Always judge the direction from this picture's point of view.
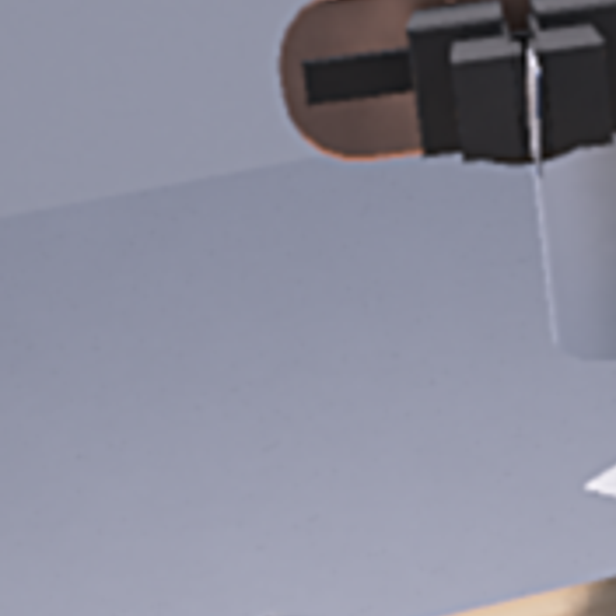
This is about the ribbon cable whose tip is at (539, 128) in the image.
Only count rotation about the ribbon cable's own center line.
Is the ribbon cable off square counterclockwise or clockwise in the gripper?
clockwise
